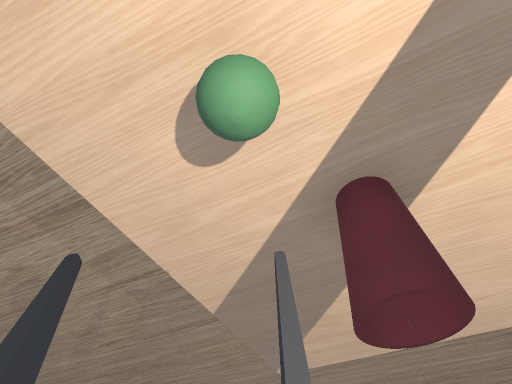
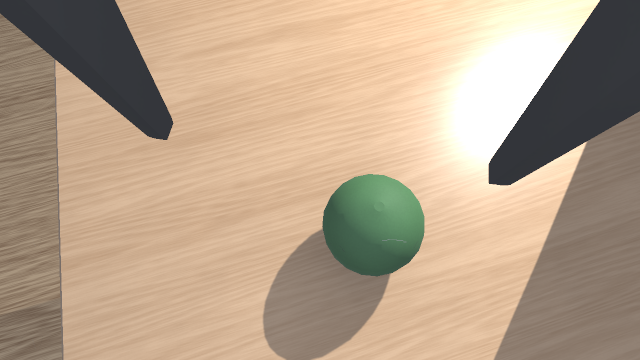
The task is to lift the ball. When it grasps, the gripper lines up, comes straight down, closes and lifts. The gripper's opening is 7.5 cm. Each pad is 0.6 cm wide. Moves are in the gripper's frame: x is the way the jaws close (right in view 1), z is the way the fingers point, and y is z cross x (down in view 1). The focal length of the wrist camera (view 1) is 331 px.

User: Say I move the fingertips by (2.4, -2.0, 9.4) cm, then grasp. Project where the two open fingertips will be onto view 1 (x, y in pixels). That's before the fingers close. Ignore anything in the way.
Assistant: (177, 102) and (309, 101)

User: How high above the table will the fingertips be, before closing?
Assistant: 3.0 cm

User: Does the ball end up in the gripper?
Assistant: Yes

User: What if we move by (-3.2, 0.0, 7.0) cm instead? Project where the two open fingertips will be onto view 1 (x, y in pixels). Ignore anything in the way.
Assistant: (72, 156) and (209, 154)

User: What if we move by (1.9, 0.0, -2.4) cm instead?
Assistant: (109, 314) and (336, 311)

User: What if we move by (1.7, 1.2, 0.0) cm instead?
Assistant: (131, 275) and (314, 273)

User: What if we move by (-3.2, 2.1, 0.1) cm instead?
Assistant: (23, 287) and (198, 285)

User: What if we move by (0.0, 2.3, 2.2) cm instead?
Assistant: (115, 250) and (270, 248)

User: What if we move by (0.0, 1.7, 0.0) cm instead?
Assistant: (94, 283) and (273, 281)

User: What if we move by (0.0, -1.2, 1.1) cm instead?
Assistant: (80, 213) and (273, 211)

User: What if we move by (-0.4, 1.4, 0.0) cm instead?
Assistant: (83, 279) and (265, 277)
